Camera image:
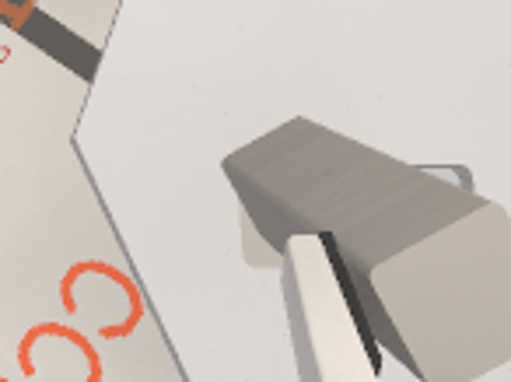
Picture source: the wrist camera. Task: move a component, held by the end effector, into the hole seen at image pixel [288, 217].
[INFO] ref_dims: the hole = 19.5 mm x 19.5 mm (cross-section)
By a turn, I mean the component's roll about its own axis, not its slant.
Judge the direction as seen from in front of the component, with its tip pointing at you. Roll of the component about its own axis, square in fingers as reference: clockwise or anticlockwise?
clockwise
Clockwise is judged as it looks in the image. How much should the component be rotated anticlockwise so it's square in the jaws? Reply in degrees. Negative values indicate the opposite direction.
-28
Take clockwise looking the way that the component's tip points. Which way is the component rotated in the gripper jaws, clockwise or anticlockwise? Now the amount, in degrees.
28° anticlockwise
